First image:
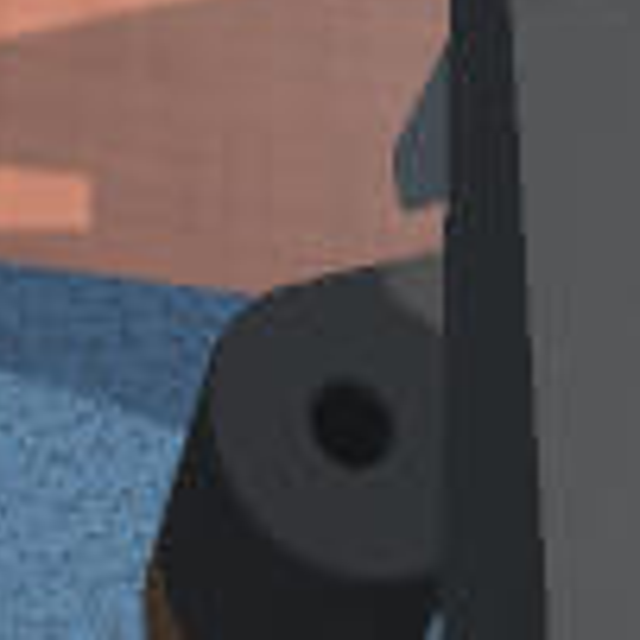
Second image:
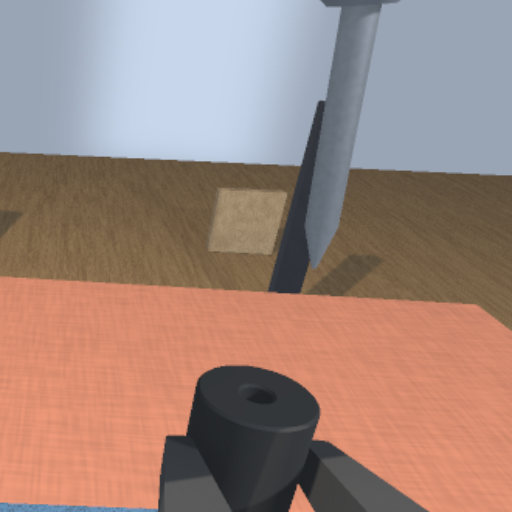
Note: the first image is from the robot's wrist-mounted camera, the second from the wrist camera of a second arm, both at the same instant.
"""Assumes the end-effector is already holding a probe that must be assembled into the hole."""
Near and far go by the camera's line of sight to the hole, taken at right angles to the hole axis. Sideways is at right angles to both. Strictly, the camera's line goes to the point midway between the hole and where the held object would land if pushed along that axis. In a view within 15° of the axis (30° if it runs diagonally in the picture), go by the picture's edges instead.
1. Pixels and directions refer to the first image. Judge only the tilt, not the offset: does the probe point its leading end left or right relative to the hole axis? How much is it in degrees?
Left, 3°

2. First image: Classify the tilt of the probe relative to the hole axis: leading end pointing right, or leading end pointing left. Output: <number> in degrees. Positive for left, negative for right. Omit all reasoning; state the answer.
3

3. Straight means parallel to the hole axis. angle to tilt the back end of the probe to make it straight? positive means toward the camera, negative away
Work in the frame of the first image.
-5°

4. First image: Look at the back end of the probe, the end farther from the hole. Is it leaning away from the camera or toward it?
Toward it

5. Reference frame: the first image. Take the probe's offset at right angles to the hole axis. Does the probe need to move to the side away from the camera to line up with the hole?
No

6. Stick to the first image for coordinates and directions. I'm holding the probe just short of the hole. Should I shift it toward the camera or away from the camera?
I should shift it toward the camera.

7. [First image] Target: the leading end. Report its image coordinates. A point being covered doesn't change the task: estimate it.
[405, 208]

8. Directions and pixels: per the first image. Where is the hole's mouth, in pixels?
[350, 423]

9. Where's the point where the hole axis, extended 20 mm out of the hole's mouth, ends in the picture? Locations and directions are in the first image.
[417, 255]

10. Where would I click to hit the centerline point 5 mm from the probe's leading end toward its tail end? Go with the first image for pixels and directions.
[425, 170]

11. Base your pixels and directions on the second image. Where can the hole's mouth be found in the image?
[257, 393]

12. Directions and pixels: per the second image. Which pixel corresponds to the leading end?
[313, 268]

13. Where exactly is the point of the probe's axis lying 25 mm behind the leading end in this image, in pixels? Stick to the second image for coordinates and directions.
[353, 47]

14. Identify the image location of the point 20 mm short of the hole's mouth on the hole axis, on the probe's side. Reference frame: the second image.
[292, 259]

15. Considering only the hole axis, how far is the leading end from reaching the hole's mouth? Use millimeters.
18.9 mm

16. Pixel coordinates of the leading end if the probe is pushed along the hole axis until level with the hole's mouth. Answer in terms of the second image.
[278, 394]

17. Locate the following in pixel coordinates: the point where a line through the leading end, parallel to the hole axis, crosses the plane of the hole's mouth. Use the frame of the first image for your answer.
[344, 368]

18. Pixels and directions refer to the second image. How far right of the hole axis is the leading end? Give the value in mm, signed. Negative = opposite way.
2.6

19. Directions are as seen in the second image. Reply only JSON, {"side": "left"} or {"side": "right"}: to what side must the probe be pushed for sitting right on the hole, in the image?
{"side": "left"}
